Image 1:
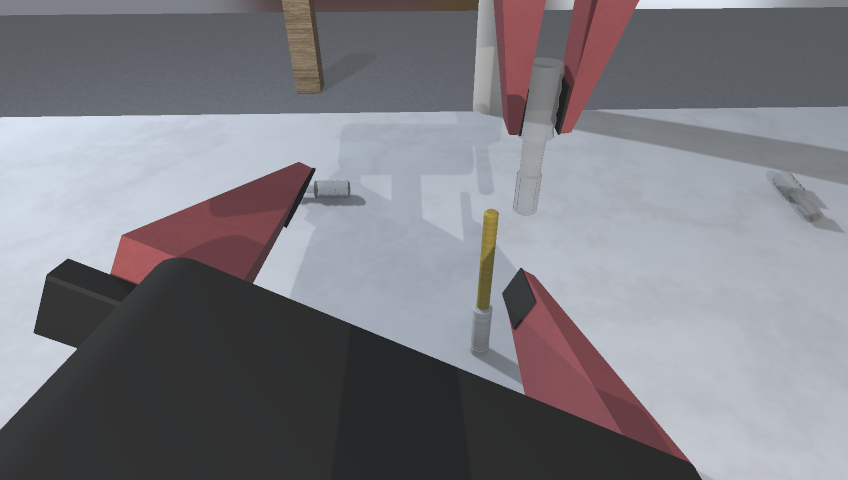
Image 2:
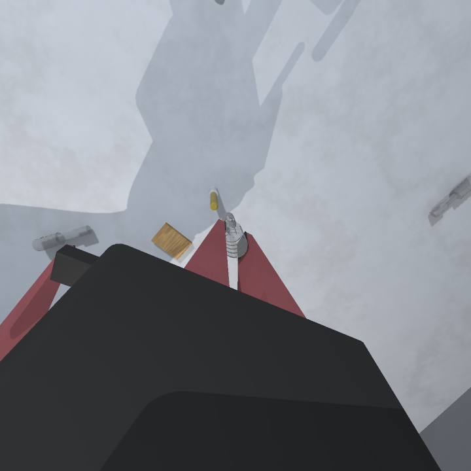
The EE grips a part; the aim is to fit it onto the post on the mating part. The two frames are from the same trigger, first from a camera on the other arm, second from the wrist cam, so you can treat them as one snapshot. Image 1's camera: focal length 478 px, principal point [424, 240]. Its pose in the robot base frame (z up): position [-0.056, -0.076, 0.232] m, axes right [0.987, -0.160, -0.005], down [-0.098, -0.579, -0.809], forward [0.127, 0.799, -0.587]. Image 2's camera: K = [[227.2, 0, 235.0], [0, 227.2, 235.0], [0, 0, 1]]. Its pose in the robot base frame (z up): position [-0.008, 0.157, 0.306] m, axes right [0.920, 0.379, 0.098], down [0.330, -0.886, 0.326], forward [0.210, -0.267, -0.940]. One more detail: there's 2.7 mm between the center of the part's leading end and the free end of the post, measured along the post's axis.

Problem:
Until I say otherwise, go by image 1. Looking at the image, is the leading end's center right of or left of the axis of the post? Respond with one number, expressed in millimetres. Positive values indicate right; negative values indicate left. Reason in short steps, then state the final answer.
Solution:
Leading end at [524, 209], post at [491, 211]
Gap along the axis ≈ 2.7 mm
Pushed straight on, it lands at [523, 214]
Its miss has a component of 32.4 px right
Scale that way ≈ 2.04 px/mm
Offset = 32.4 / 2.04 = 15.9 mm
Final answer: 15.9
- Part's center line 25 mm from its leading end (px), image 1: [531, 163]
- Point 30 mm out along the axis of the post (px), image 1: [496, 156]
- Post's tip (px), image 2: [214, 206]
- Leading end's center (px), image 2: [227, 218]
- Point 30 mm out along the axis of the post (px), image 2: [214, 214]
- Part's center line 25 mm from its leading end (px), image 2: [229, 226]
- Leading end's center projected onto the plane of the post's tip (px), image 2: [227, 217]
